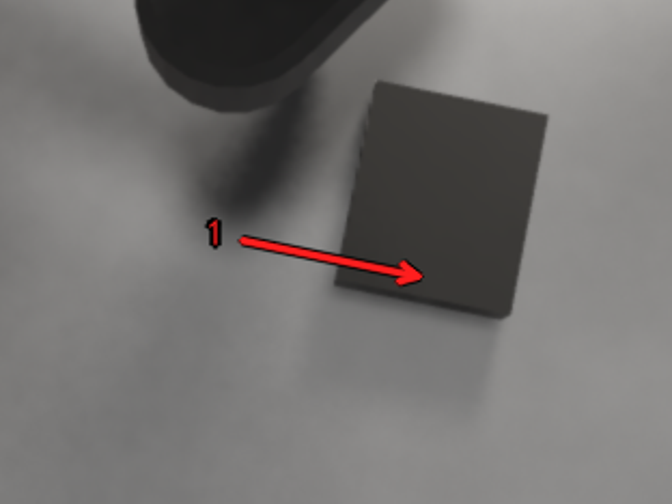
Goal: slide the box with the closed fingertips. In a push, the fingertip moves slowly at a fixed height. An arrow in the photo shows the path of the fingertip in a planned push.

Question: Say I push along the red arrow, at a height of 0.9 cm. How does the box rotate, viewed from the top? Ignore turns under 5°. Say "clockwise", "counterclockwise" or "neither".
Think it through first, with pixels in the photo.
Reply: The push goes from (243, 240) to (418, 276).
In the photo, it goes mostly right.
The center of mass is at (439, 201).
The push's line passes below the center of mass.
Pushing right, below the center of mass, turns it counterclockwise.
Answer: counterclockwise
